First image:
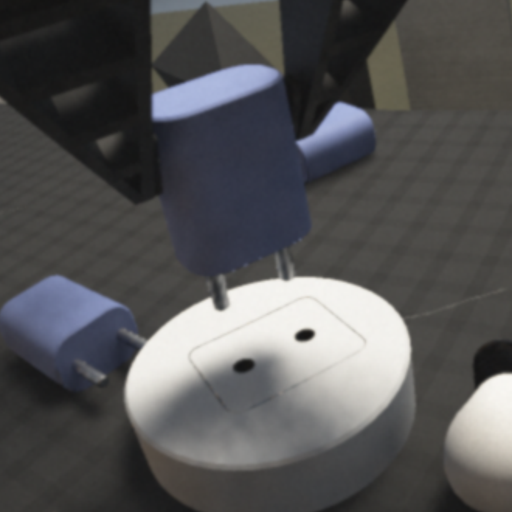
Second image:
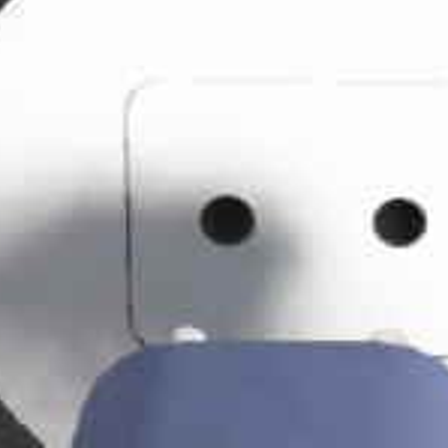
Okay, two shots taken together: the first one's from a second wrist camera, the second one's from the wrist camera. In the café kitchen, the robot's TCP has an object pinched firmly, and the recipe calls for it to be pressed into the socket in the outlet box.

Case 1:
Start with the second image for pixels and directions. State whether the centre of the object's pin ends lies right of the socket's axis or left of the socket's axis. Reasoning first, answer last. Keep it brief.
Tip at (288,345), socket at (313,221)
Gap along the axis ≈ 21.0 mm
Pushed straight in, it lands at (300,228)
Its miss has a component of 12.8 px left
Scale that way ≈ 9.07 px/mm
Offset = 12.8 / 9.07 = 1.4 mm
=> left
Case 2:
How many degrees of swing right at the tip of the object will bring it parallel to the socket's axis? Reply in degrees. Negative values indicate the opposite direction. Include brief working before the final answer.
Tip at (288,345)
10 mm back along its center line: (284,415)
If it were straight, that would be at (281,415)
The difference has a component of 2.3 px right
At about 11.49 px/mm, that's 2.3 / 11.49 = 0.2 mm
Its rear end leans asin(0.2 / 10) = 1° that way, so its tip points left
=> 1
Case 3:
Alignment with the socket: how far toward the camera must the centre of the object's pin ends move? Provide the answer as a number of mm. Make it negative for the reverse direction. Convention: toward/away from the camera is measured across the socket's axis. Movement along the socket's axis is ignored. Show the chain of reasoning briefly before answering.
The second image: tip at (288,345), socket at (313,221)
The first image: tip at (255,292), socket at (274,350)
Let g be the gap along the axis, d the offset away from the second image's camera, and s the offset to the right in the second image
s ≈ -1.4 mm
In the second image it looks 11.2 mm out along the axis: 0.49 g + 0.87 d + 0.01 s = 11.2
In the first image it looks 15.6 mm out along the axis: 0.78 g - 0.61 d + 0.16 s = 15.6
Solving: g = 21.1 mm, d = 1.0 mm
=> 1.0
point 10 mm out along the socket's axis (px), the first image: (267,322)
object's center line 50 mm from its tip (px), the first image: (213,111)
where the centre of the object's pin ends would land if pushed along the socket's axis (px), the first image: (271,354)
